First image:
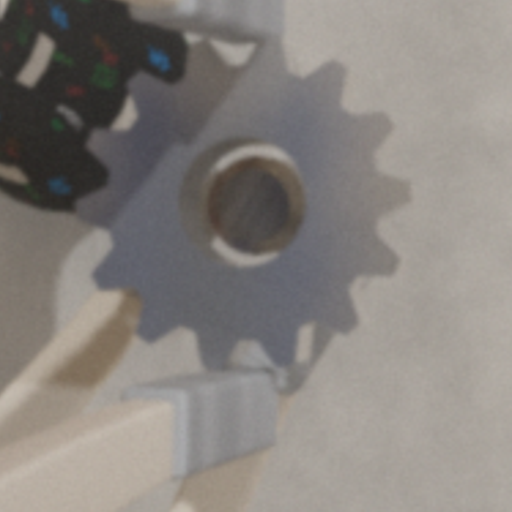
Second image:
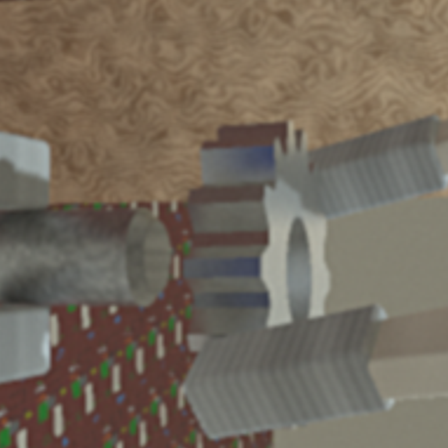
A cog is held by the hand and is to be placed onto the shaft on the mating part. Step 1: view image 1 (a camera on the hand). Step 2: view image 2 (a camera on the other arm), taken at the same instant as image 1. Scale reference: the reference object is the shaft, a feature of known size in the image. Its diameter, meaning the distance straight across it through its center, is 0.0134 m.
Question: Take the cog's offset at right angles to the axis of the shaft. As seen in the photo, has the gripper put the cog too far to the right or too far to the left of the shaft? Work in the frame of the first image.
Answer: It has put it too far to the right.
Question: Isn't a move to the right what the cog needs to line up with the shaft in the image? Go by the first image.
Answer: No
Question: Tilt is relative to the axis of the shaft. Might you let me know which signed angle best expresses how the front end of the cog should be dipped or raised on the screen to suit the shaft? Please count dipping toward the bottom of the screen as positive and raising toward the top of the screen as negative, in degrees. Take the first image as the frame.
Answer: -3°
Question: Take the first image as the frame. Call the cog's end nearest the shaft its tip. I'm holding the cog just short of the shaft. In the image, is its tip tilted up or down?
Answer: Down
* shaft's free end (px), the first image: (253, 205)
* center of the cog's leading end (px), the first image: (258, 205)
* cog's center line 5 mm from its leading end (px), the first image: (249, 203)
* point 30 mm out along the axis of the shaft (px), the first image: (192, 203)
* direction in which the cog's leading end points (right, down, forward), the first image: [0.09, 0.07, 0.99]
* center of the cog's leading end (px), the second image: (230, 276)
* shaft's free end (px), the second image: (157, 257)
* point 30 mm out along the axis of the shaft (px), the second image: (379, 256)
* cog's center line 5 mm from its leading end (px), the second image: (267, 275)
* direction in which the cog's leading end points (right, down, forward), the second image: [-0.94, 0.02, 0.33]
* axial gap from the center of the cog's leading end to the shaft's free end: 10 mm
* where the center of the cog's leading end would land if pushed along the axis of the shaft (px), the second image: (161, 275)
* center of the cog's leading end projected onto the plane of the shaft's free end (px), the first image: (275, 206)
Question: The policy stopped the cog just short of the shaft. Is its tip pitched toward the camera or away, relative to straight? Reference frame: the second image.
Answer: Its tip is pitched toward the camera.
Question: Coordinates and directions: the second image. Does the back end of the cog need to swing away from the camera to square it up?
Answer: No
